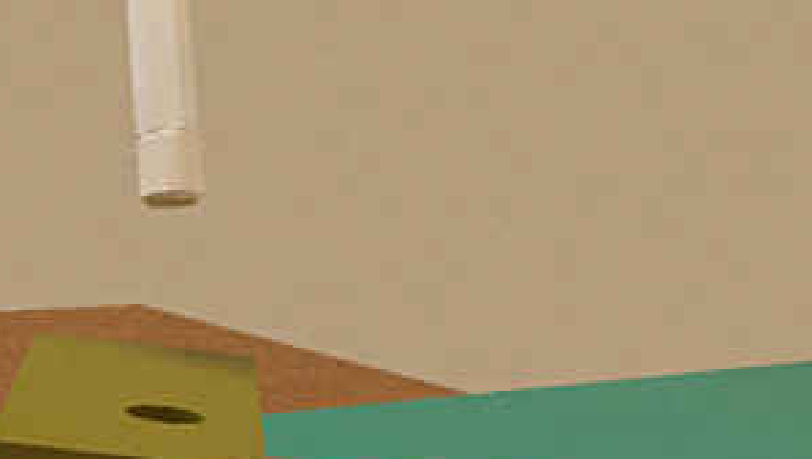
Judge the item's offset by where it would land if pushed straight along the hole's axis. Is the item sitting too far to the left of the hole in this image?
Yes

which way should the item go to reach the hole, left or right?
right

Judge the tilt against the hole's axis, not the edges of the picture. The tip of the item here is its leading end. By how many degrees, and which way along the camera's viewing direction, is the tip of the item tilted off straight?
18° toward the camera

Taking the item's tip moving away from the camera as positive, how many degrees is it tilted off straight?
-18°

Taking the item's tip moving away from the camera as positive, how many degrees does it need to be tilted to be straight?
18°

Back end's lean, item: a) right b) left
b
